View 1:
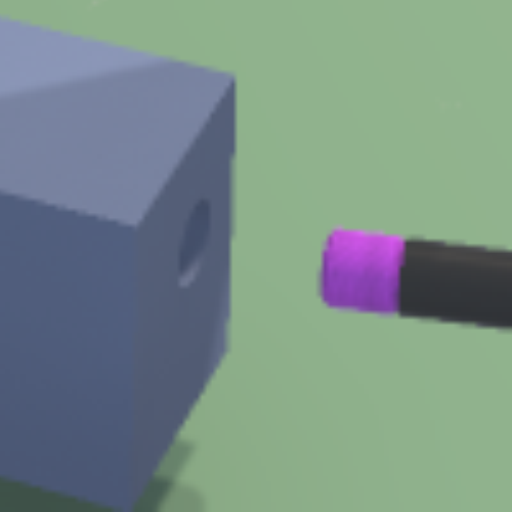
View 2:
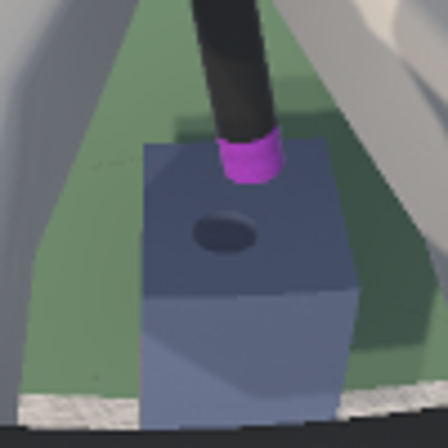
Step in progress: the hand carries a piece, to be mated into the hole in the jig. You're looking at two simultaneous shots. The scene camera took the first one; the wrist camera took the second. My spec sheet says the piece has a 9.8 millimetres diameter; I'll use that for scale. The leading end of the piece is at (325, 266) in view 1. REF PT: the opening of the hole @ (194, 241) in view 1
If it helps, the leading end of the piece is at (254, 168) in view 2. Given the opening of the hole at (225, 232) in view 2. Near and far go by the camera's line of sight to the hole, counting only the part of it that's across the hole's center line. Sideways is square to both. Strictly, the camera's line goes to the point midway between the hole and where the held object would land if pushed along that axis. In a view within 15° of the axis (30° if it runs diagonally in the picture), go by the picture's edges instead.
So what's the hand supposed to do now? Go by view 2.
Swing the piece's rear end 10 degrees right, pivoting on its leading end. Shift the piece 4 mm left and 4 mm farther from the camera. Then slide it straight in.
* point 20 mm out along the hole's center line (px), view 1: (335, 278)
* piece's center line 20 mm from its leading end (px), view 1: (476, 285)
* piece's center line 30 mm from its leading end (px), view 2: (229, 31)
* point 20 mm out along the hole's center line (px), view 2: (229, 152)
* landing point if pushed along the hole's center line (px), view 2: (249, 247)
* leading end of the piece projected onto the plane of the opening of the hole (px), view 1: (184, 230)
